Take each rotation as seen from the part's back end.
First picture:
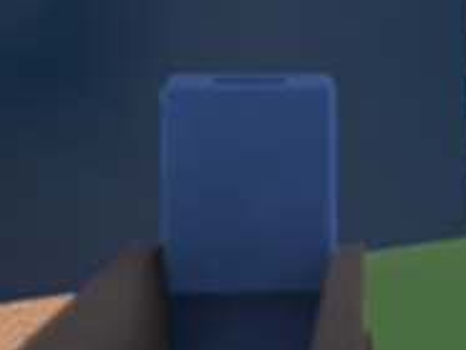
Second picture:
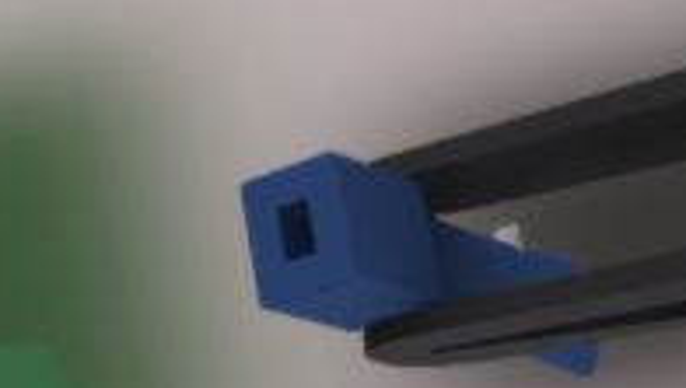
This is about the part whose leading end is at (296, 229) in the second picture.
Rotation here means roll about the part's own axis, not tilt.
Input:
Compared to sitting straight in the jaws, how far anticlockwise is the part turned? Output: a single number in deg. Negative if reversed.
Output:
-4.5
